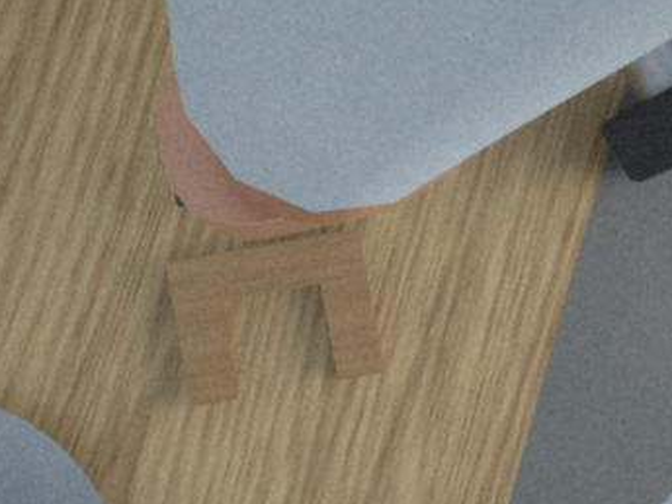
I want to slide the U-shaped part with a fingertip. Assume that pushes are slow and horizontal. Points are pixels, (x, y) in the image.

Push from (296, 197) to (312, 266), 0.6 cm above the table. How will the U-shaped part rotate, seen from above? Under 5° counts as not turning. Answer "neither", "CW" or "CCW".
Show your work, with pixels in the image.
In the image, it goes mostly down.
The center of mass is at (272, 304).
The push's line passes right of the center of mass.
Pushing down, right of the center of mass, turns it clockwise.
Answer: CW
